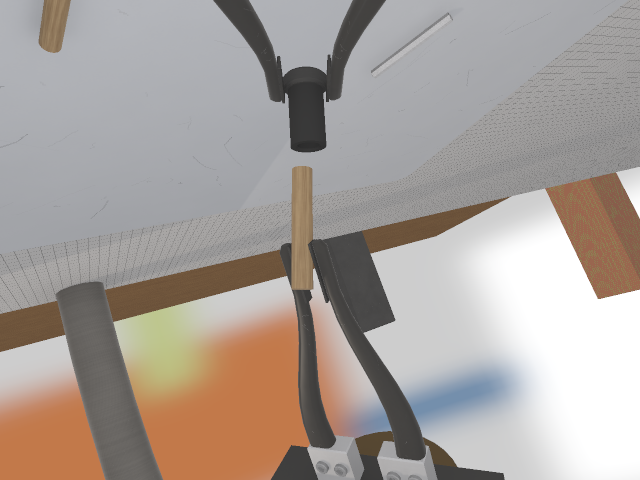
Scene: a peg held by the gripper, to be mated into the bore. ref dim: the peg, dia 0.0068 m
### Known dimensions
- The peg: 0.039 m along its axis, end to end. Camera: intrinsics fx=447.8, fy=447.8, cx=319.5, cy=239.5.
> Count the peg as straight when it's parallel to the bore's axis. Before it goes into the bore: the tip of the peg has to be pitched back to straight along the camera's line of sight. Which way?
Toward the lens
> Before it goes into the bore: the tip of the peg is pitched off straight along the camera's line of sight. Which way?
Away from the lens
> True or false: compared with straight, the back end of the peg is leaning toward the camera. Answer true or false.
true
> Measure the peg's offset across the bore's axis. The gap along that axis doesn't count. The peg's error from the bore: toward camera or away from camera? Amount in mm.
Away from camera, 3.1 mm.
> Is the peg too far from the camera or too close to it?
Too far from the camera, by 3.1 mm.
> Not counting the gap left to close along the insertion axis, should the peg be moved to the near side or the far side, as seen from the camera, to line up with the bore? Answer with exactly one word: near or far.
near
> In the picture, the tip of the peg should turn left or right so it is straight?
left
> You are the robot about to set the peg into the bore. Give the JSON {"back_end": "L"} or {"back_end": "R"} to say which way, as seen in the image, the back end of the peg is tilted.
{"back_end": "L"}
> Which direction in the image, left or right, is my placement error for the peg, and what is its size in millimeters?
Left, 2.5 mm
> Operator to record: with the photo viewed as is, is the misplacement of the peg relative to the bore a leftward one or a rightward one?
Leftward
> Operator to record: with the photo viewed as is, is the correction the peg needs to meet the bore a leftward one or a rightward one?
Rightward
